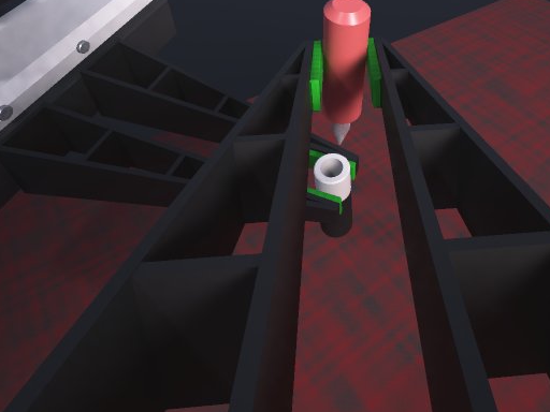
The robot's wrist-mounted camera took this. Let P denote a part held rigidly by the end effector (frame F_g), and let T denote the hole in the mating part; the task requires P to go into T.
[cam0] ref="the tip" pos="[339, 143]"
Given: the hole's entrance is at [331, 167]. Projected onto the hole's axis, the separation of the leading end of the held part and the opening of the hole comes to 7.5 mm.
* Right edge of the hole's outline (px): [343, 166]
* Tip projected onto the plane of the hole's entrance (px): [340, 158]
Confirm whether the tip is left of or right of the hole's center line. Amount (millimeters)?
3 mm right
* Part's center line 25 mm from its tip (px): [342, 87]
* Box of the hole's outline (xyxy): [320, 158, 343, 177]
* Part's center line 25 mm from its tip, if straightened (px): [335, 85]
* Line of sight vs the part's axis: 37°
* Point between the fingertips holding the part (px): [344, 52]
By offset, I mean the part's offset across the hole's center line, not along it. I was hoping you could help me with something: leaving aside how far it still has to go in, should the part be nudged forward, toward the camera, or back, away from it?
forward
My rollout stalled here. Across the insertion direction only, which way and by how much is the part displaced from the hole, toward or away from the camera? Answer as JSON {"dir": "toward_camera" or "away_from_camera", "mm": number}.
{"dir": "away_from_camera", "mm": 3}
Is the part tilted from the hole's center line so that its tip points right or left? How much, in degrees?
4° left
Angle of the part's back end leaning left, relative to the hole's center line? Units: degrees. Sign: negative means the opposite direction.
-4
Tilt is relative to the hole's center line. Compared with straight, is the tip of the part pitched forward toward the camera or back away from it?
The tip is pitched back away from the camera.
